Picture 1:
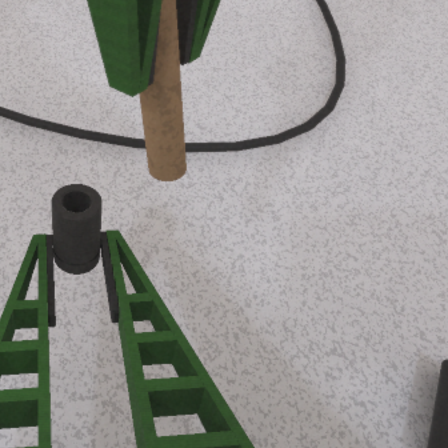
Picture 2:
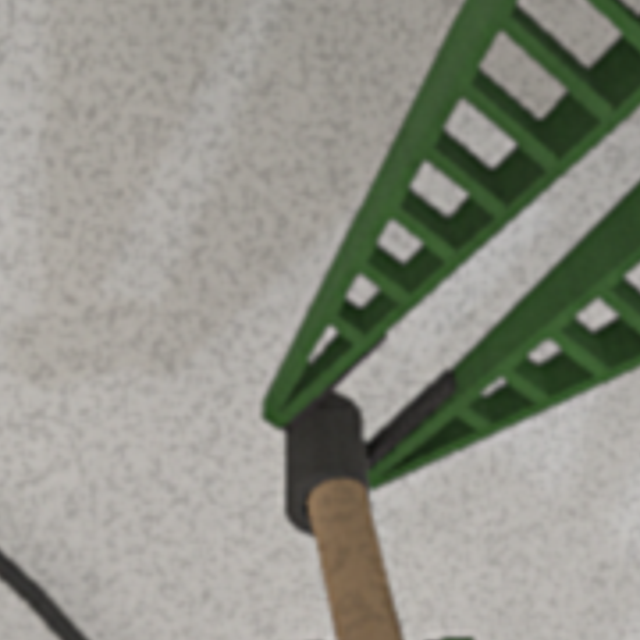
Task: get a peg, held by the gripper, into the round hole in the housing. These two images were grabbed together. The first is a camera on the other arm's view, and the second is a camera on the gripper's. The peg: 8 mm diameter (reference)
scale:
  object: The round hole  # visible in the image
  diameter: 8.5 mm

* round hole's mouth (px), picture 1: [76, 200]
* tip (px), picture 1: [167, 170]
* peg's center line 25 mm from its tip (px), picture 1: [158, 69]
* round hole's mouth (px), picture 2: [327, 508]
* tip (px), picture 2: [337, 497]
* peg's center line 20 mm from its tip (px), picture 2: [365, 621]
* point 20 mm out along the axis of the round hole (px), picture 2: [331, 598]
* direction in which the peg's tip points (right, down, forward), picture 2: [-0.18, -0.61, 0.77]
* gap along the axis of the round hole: 0.0285 m
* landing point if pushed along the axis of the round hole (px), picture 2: [330, 371]
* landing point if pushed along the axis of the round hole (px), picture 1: [155, 259]
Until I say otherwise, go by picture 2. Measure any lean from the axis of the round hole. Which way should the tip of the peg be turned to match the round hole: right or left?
Right
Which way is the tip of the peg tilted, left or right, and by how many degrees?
Left, 8 degrees
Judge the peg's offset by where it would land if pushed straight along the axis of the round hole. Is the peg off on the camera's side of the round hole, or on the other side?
the camera's side
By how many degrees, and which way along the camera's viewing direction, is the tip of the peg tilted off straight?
7° toward the camera
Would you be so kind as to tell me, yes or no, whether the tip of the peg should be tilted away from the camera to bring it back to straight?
Yes
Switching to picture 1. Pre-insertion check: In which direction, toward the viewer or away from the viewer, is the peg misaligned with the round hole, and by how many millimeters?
Toward the viewer, 17.7 mm
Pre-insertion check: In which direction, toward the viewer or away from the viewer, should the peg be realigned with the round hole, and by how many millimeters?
Away from the viewer, 17.7 mm
